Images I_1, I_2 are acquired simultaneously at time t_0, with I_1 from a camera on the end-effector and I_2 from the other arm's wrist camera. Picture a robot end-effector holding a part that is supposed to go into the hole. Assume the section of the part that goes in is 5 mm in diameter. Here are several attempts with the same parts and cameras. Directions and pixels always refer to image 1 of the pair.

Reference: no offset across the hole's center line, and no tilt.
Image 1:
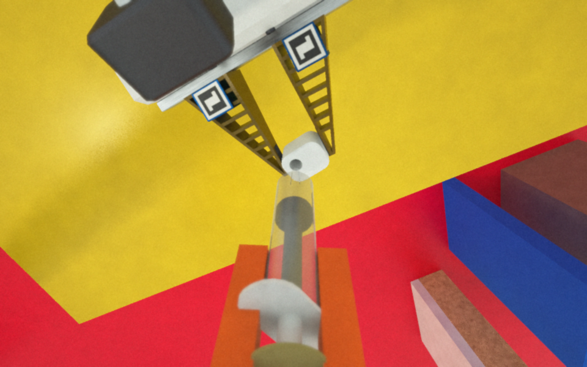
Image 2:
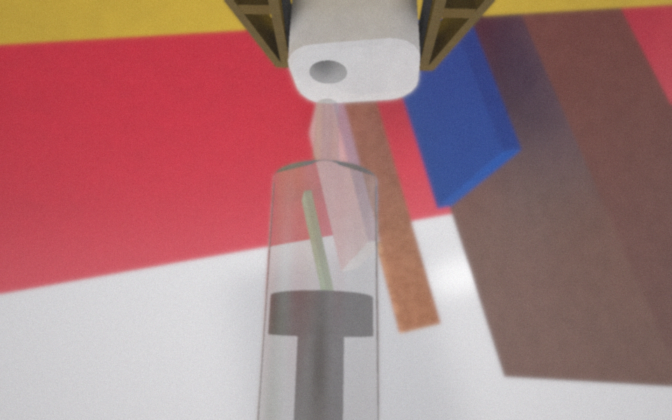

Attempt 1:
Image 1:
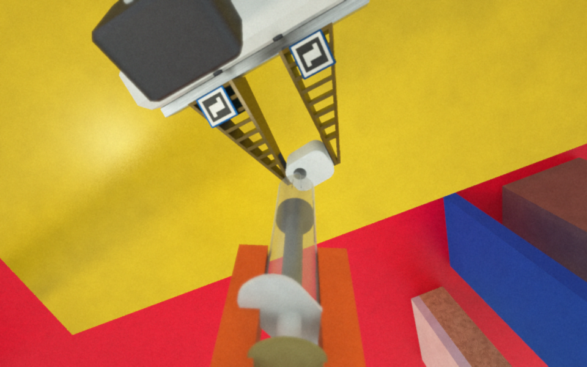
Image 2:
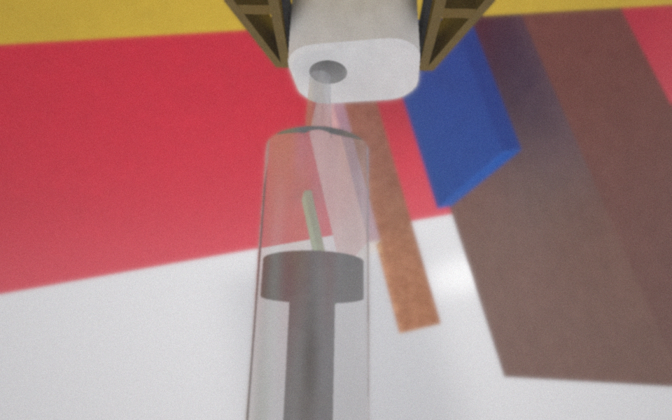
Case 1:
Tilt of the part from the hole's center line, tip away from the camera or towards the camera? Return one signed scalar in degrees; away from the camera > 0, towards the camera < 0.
0

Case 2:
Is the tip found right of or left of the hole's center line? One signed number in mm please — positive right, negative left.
-1.6

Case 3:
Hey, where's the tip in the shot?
[297, 175]

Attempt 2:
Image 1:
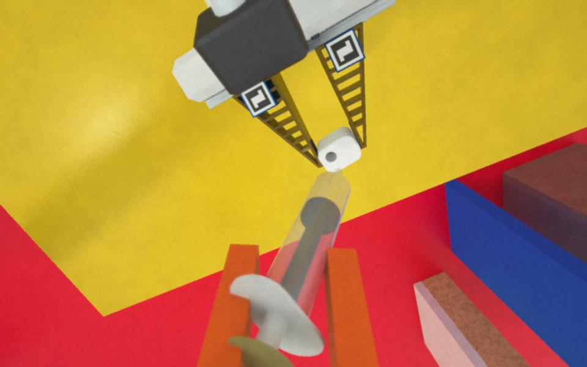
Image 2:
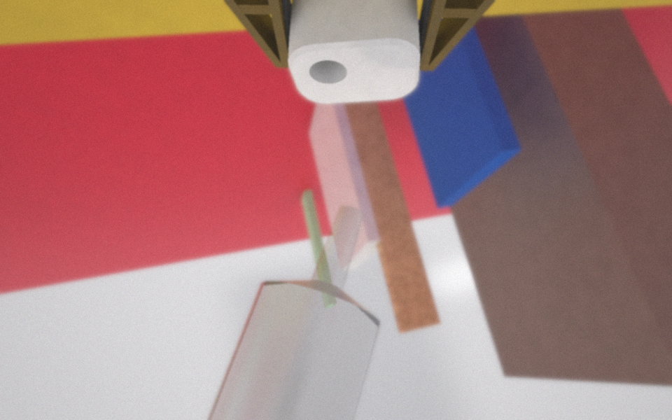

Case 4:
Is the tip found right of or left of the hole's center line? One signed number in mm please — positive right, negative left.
3.0

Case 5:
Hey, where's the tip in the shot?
[338, 171]

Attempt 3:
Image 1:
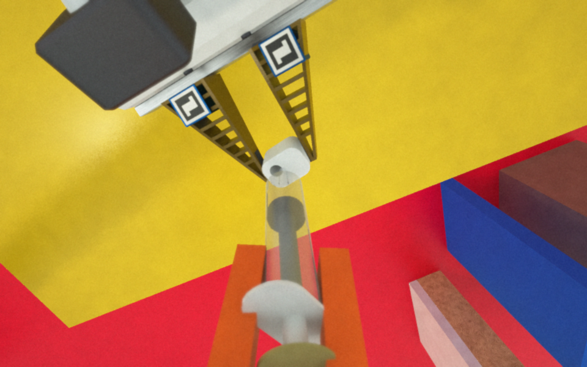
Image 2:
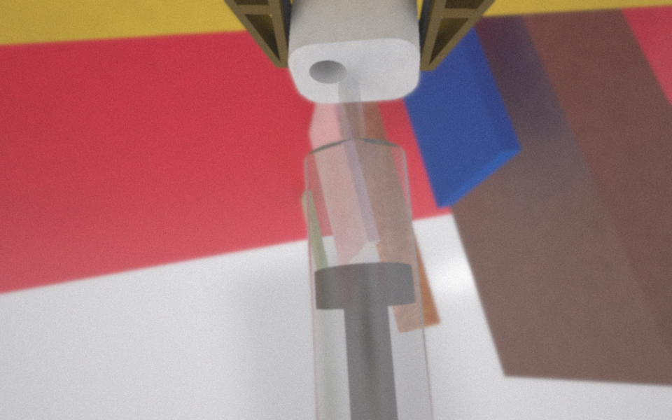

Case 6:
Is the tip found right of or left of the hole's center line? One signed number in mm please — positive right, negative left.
3.6

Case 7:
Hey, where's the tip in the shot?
[282, 170]

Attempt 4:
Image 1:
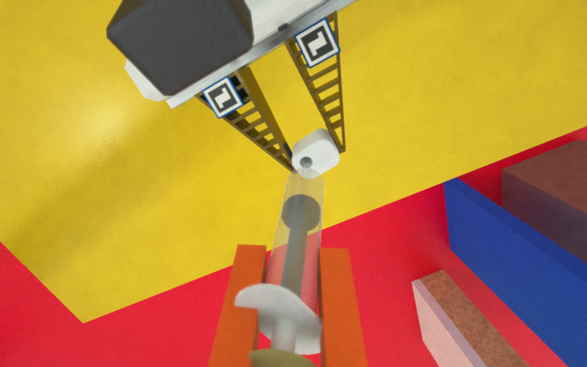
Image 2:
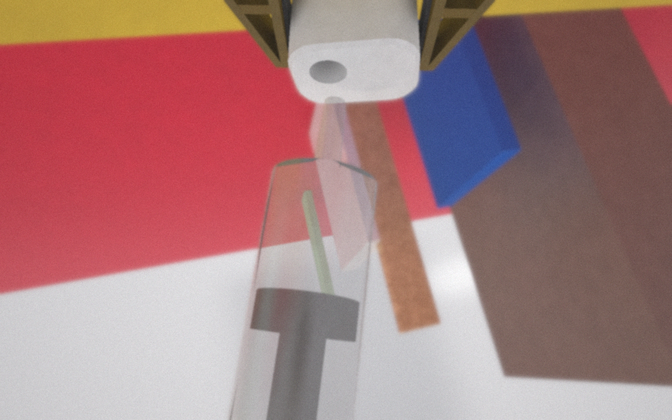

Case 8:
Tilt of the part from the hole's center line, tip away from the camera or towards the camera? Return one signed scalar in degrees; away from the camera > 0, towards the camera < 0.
-3

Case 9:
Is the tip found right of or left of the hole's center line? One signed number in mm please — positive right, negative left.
0.8

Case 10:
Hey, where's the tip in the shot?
[307, 166]

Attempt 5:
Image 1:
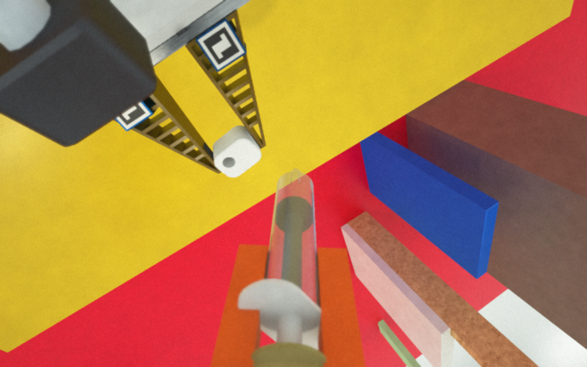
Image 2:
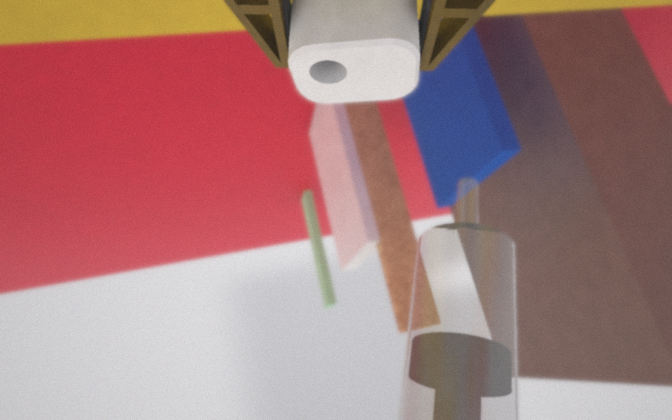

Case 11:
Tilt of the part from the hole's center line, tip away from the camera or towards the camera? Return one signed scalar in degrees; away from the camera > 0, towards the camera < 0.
10

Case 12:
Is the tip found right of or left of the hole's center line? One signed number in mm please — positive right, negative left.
34.1

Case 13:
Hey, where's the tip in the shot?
[295, 171]
